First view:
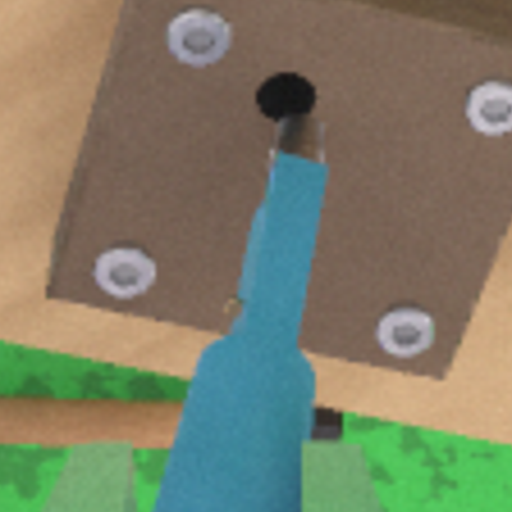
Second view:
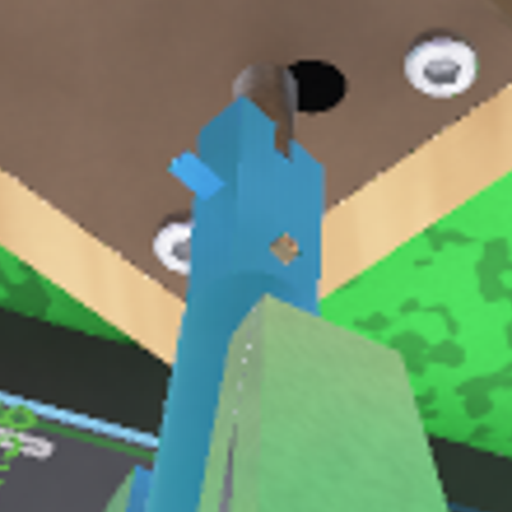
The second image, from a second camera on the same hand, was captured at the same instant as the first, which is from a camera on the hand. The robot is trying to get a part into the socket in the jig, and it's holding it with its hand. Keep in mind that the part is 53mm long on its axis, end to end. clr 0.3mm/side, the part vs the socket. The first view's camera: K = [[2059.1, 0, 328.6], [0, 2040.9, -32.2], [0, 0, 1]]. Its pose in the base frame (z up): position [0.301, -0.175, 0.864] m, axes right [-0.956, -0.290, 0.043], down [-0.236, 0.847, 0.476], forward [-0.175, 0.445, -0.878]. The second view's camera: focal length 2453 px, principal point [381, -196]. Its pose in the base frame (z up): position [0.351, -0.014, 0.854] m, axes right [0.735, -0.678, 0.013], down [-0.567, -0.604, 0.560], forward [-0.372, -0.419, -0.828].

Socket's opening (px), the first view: [286, 97]
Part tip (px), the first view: [301, 133]
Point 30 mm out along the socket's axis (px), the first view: [297, 335]
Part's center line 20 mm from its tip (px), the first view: [269, 303]
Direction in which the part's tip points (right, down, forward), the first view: [0.10, -0.55, 0.83]
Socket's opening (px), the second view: [311, 86]
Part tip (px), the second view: [265, 87]
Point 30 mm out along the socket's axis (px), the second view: [306, 422]
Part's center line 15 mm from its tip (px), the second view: [258, 211]
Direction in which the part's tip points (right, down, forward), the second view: [-0.01, -0.41, 0.91]
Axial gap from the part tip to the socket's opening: 0.7 mm
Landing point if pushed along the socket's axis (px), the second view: [265, 81]
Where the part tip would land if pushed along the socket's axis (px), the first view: [301, 128]
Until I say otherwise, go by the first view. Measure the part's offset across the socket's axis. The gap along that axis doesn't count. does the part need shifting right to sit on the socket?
no
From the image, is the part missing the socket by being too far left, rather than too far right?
No
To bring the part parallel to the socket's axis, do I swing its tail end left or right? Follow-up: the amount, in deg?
8.5° right
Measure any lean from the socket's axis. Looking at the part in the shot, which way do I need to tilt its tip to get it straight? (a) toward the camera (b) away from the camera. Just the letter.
b
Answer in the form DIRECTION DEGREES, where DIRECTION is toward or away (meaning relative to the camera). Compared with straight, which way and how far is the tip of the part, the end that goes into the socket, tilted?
toward 4.6
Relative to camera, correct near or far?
Near
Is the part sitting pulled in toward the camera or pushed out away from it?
Pushed out away from the camera, 3.0 mm.
